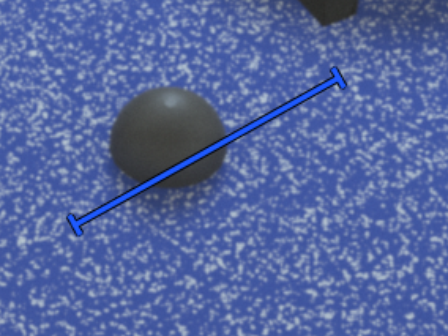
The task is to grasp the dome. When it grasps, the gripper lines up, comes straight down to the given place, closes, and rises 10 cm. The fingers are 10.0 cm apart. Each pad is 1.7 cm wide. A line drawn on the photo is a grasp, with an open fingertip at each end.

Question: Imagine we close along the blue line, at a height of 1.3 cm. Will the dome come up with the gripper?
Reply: No
